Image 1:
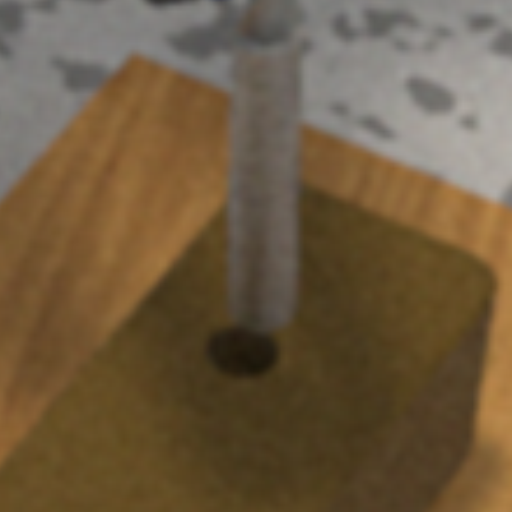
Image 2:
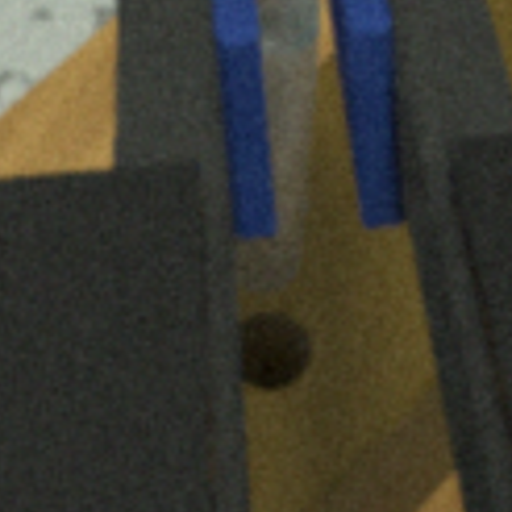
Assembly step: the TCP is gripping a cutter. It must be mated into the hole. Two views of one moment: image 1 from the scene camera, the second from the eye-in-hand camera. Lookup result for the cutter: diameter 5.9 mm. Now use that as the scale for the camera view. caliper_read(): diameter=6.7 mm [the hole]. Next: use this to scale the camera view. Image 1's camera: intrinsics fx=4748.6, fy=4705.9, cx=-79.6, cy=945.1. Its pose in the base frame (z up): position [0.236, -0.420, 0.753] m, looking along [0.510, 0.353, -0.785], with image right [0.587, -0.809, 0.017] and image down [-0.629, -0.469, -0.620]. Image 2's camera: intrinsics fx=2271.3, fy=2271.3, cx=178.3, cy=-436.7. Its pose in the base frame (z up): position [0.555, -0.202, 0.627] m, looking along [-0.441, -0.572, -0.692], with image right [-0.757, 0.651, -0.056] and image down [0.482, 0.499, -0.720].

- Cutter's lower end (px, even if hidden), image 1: (261, 312)
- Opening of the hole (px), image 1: (242, 351)
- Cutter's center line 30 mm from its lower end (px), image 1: (267, 52)
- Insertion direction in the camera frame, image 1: [-0.02, 0.62, 0.78]
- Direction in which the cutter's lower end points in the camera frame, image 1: [0.04, 0.60, 0.80]
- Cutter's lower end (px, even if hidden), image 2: (262, 261)
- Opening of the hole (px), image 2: (269, 350)
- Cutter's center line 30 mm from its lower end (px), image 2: (276, 38)
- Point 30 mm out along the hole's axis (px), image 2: (257, 145)
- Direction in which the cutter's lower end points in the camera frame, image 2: [-0.01, 0.72, 0.69]
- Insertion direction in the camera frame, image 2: [0.06, 0.72, 0.69]
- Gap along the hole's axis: 8 mm
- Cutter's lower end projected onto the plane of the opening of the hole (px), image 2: (265, 311)
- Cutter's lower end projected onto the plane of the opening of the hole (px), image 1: (254, 376)

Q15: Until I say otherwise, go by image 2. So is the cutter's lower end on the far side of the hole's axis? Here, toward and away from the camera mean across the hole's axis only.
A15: Yes

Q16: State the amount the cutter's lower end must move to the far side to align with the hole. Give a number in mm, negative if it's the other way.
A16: -3

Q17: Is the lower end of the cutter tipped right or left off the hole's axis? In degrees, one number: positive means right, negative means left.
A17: -4

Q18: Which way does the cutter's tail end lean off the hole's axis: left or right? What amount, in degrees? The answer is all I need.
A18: Right, 4°
